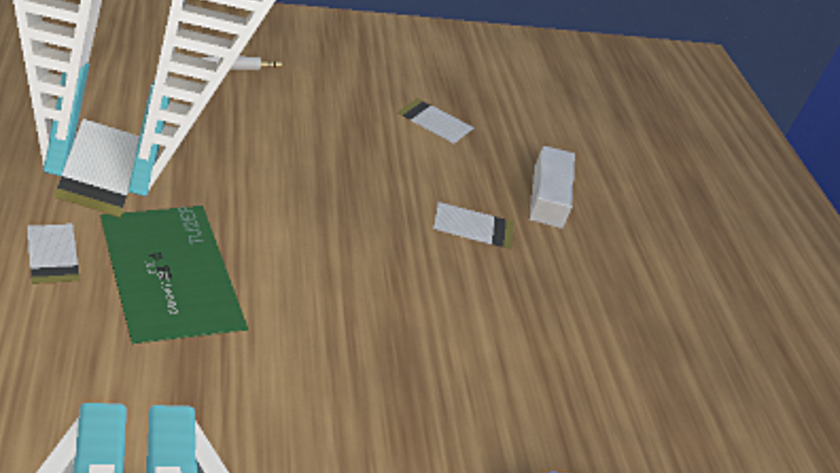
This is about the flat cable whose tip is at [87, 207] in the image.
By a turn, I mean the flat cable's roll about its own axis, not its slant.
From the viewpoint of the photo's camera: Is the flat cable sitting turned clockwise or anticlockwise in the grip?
Clockwise
